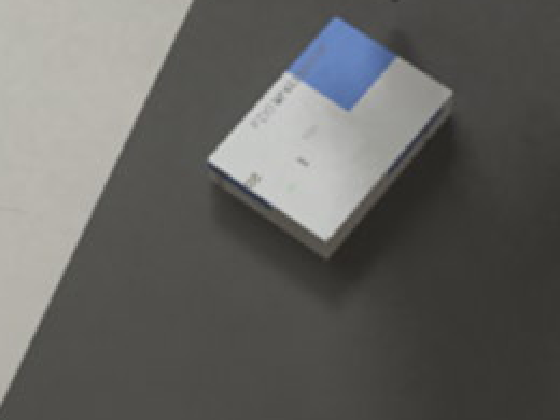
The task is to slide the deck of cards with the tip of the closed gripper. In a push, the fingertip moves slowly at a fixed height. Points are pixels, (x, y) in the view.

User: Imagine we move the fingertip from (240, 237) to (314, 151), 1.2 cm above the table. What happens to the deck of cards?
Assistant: It slides along with almost no turn.
